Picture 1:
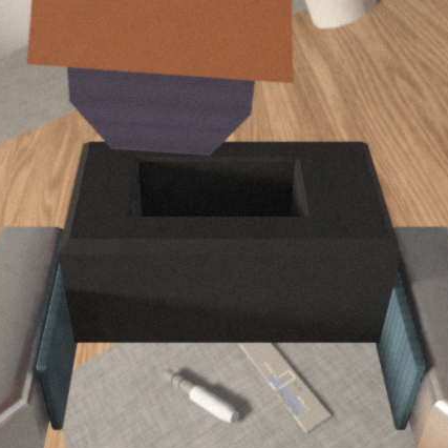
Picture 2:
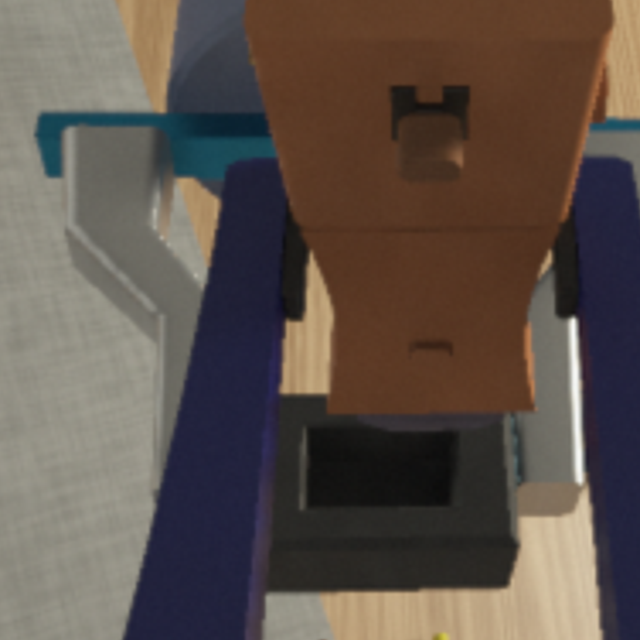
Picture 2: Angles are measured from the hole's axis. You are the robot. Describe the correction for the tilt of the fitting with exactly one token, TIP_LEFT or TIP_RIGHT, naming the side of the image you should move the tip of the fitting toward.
TIP_LEFT

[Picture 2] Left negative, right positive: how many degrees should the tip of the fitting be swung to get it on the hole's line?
-4°

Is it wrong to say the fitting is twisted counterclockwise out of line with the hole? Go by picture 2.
Yes

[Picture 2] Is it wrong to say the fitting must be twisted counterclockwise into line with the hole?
No

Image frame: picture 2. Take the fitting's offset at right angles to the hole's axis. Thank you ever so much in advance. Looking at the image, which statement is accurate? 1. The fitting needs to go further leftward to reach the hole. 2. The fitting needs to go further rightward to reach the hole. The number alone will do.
1

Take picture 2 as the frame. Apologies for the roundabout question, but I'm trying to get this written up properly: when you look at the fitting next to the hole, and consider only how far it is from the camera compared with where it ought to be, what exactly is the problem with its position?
It's too far from the camera

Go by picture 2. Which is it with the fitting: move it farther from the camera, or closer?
Move it closer to the camera, 3.9 mm.
